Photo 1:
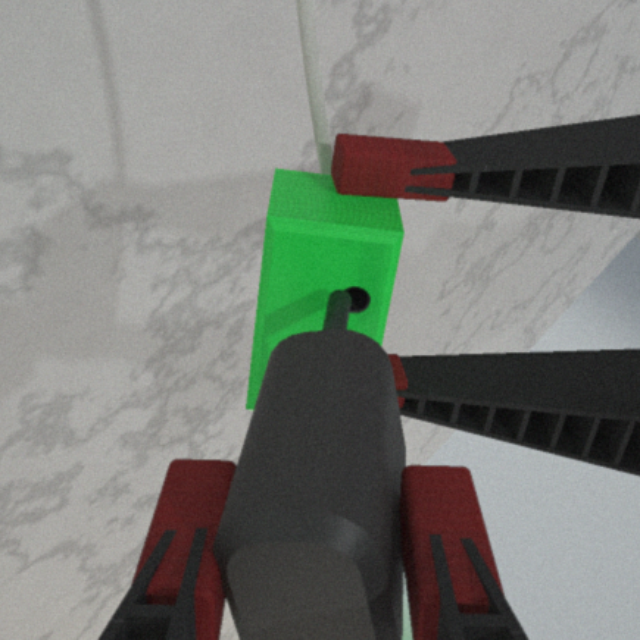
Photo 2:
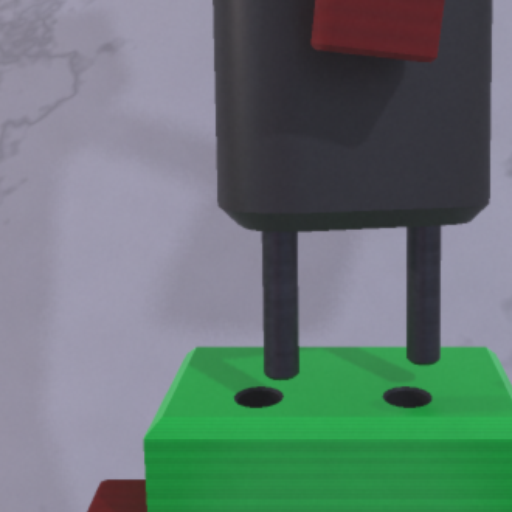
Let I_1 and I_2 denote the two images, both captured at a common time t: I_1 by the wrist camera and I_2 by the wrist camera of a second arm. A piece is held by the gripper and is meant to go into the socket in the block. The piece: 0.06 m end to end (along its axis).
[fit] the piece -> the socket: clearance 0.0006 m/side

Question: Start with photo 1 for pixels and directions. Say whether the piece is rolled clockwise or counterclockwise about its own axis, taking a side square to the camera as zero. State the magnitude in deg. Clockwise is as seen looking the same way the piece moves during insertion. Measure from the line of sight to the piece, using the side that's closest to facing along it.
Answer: 16.3° counterclockwise
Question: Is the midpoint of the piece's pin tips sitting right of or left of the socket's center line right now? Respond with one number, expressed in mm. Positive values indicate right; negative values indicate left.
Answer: 0.2
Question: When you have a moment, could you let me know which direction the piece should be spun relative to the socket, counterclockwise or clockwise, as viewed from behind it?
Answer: Clockwise
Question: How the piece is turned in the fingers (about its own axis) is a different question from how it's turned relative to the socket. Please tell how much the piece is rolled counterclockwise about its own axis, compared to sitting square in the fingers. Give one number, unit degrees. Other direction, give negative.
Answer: 11.2
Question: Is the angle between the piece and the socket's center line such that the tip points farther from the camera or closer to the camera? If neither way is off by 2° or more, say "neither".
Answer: neither
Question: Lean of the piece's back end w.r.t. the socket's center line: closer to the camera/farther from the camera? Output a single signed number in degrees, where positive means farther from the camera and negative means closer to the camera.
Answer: -0.7
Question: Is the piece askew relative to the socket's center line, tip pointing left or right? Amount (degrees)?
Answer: 6.0° right
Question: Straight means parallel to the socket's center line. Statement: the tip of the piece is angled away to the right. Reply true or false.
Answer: true
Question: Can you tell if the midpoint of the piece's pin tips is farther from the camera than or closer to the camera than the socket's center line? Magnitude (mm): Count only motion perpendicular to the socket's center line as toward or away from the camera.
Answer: 2.8 mm closer
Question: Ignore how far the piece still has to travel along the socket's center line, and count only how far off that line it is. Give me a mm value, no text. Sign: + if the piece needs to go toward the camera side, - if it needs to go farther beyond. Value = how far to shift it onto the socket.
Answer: -2.8
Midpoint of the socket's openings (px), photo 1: x=347, y=339
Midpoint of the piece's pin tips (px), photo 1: x=348, y=339
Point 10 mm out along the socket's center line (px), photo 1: x=348, y=370
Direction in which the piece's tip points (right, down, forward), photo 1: [0.13, -0.41, 0.90]
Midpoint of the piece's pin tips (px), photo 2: x=354, y=368
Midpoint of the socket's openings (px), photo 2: x=333, y=396
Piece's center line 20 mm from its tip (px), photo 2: x=353, y=212
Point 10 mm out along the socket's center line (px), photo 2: x=332, y=322
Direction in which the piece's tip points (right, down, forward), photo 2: [0.01, 0.99, 0.10]
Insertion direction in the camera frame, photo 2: [0.00, 0.98, 0.21]
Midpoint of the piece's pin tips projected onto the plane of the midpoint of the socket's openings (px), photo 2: x=354, y=395
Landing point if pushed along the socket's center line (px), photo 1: x=348, y=328
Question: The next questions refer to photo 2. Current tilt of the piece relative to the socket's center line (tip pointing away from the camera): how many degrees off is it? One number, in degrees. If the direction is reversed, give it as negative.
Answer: -6.0
